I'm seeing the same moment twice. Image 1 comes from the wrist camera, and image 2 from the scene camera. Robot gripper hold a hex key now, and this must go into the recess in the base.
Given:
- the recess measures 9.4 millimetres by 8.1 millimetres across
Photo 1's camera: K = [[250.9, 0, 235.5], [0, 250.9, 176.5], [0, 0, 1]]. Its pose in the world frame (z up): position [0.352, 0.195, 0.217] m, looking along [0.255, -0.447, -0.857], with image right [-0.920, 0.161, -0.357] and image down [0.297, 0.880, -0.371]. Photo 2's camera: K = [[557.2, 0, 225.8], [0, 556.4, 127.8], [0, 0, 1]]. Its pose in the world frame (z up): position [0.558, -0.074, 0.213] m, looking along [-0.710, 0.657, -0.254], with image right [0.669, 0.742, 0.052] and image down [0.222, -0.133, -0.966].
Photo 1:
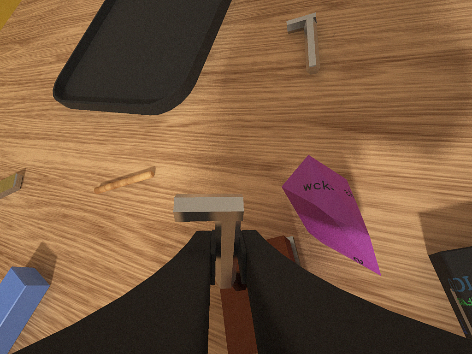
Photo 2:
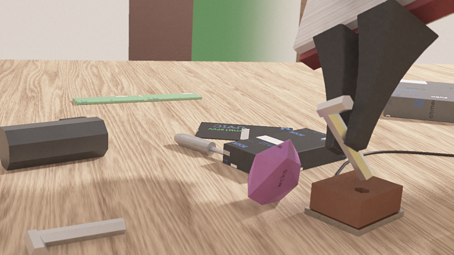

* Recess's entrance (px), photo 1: (239,280)
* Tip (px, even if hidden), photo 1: (225,280)
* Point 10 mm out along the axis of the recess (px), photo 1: (231,280)
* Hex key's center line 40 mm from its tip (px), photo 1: (228,218)
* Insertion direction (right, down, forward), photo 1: [0.36, 0.37, 0.86]
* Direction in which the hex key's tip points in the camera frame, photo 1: [-0.05, 0.76, 0.65]
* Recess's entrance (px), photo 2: (361,190)
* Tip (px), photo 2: (367,177)
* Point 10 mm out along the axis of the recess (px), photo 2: (363,173)
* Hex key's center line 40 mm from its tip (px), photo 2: (332,117)
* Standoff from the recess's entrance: 9 mm
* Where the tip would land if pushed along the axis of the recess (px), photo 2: (365,192)
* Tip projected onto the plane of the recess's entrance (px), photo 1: (233,280)
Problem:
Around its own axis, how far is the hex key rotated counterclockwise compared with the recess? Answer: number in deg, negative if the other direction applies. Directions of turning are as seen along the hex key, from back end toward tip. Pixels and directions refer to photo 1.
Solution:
-2
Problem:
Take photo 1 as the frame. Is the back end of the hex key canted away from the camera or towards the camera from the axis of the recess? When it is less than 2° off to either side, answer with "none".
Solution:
Towards
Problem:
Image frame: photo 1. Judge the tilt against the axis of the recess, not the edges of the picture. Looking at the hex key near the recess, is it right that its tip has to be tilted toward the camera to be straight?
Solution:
Yes
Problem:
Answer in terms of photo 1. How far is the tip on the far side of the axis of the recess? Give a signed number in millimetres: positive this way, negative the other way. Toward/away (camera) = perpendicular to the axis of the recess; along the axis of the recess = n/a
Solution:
3
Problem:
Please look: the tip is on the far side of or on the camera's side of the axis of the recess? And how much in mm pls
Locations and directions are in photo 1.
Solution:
Far side, 3 mm
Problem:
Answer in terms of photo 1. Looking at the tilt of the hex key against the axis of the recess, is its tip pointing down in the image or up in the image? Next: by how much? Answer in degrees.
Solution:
Down, 27°
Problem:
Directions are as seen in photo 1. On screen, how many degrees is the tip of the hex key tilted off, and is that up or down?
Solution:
27°, down
